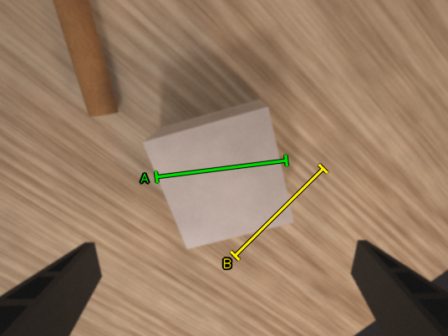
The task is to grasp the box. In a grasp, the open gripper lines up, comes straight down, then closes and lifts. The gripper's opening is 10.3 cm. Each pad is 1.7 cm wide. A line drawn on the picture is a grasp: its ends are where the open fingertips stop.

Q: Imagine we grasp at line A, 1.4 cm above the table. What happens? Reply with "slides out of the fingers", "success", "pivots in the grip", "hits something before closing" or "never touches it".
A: success
